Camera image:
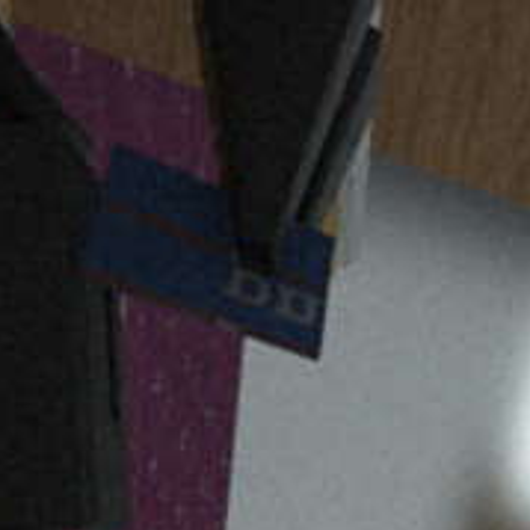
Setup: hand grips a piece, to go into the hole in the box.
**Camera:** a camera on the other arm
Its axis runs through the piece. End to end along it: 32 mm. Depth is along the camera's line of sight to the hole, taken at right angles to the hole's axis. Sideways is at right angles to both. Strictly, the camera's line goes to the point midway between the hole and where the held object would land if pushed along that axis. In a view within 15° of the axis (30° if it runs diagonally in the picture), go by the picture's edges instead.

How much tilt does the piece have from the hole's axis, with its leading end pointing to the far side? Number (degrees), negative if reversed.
-11
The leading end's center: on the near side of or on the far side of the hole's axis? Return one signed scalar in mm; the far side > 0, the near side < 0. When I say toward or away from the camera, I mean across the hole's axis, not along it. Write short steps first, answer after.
Leading end at x=97, y=207, hole at x=110, y=332
Gap along the axis ≈ 1.5 mm
Pushed straight in, it lands at x=85, y=205
Its miss has a component of 8.5 px to the near side
Scale that way ≈ 2.01 px/mm
Offset = 8.5 / 2.01 = 4.2 mm
Final answer: -4.2
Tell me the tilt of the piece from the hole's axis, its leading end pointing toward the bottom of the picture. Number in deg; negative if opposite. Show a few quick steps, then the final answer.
Leading end at x=97, y=207
30 mm back along its center line: x=314, y=293
If it were straight, that would be at x=321, y=231
The difference has a component of 61.7 px toward the bottom of the picture
At about 7.37 px/mm, that's 61.7 / 7.37 = 8.4 mm
Its back end leans asin(8.4 / 30) = 16° that way, so its leading end points toward the top of the picture
Final answer: -16
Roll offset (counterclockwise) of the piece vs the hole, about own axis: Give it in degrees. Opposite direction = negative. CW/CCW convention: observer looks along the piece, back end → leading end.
-29
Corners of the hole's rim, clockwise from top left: x=101, y=236, x=109, y=245, x=118, y=422, x=110, y=418
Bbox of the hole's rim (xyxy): [101, 236, 118, 422]
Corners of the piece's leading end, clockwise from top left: x=114, y=141, x=113, y=153, x=80, y=276, x=81, y=265
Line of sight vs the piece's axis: 85°
